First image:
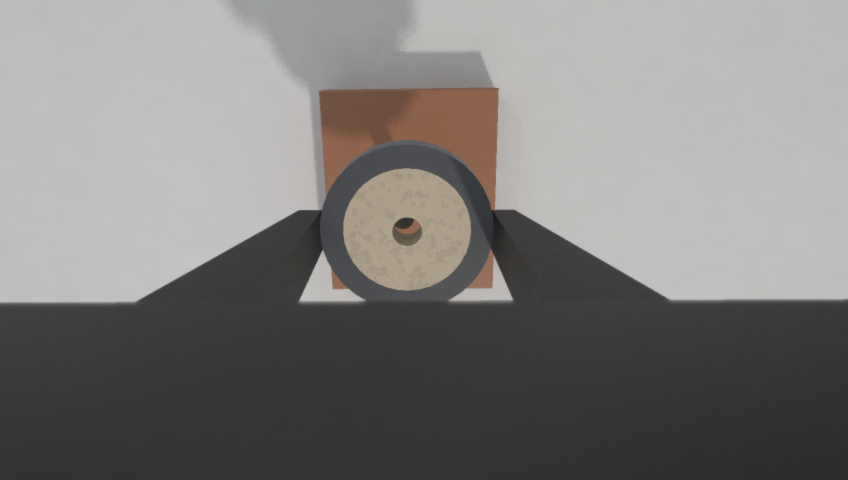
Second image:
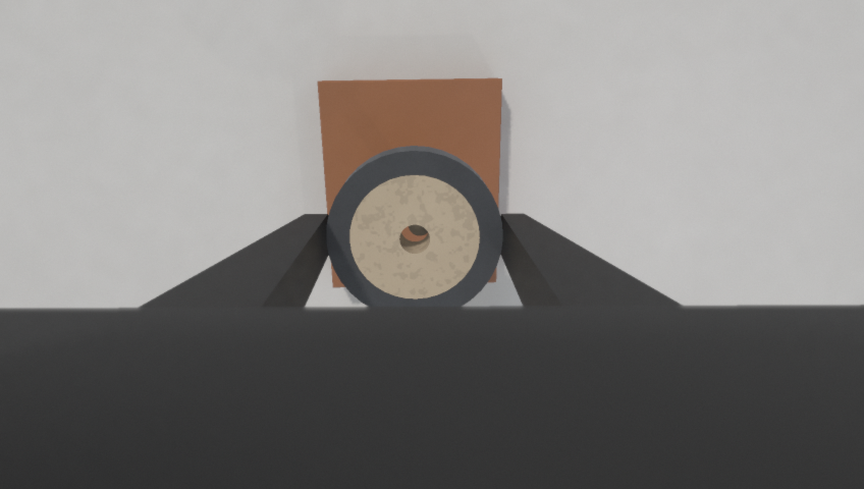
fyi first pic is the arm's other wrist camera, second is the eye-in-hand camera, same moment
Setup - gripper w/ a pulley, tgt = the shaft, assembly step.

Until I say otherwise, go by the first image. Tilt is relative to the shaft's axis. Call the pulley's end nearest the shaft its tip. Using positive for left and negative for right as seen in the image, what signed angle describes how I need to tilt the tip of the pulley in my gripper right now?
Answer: -2°
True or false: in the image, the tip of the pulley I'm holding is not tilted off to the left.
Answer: False
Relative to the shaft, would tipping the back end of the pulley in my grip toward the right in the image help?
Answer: No
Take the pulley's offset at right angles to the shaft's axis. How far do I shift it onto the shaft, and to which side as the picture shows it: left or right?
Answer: 1.4 mm to the left
